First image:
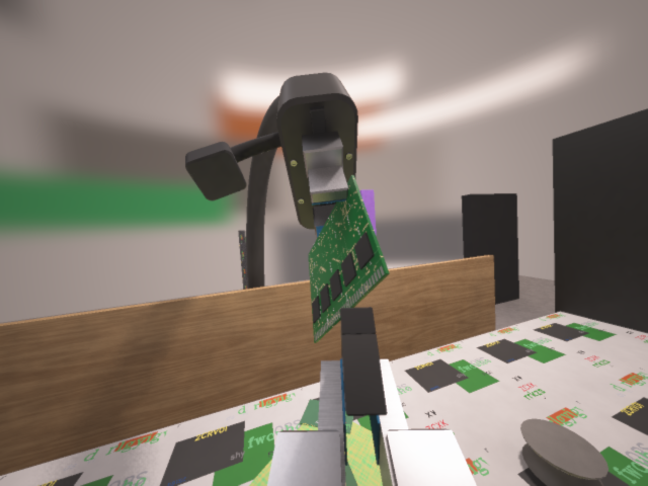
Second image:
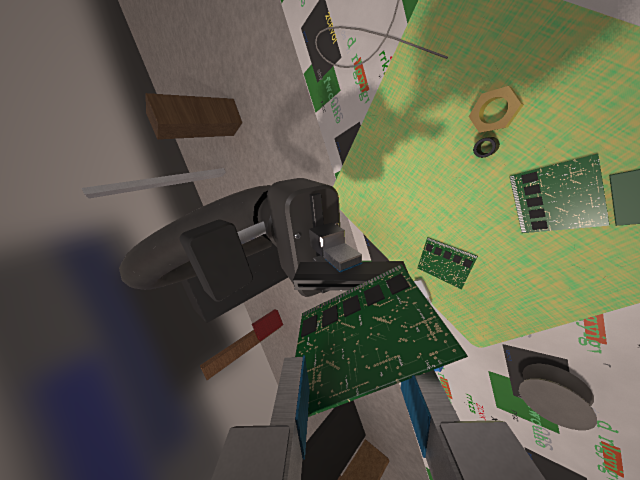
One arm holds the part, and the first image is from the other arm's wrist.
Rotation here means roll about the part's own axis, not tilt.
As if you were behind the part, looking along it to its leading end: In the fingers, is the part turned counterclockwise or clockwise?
counterclockwise
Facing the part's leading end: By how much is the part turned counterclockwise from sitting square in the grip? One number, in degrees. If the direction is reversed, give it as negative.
-27
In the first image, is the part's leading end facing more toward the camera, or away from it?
toward
